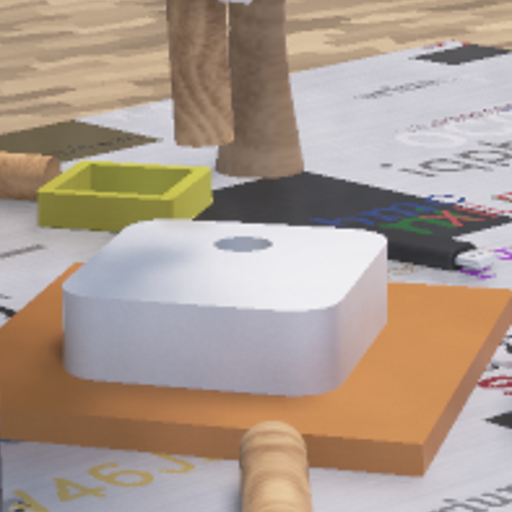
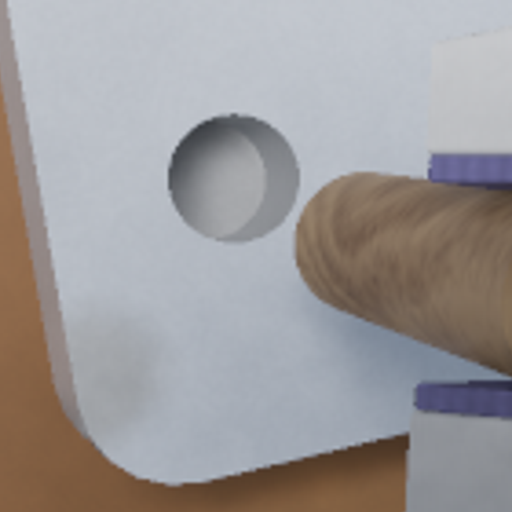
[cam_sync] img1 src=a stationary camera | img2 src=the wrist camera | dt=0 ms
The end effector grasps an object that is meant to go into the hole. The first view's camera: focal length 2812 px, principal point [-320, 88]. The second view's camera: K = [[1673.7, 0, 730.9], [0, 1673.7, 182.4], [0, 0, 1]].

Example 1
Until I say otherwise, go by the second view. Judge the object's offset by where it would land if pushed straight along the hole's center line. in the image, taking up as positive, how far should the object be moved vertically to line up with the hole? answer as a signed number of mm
+6 mm
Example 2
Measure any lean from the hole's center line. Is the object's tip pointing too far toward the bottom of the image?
No
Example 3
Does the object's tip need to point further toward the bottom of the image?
Yes
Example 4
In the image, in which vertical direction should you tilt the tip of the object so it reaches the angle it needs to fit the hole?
Down
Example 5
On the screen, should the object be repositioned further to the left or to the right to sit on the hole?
It should be repositioned further to the left.
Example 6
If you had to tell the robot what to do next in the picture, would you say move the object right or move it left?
I'd say move it left.
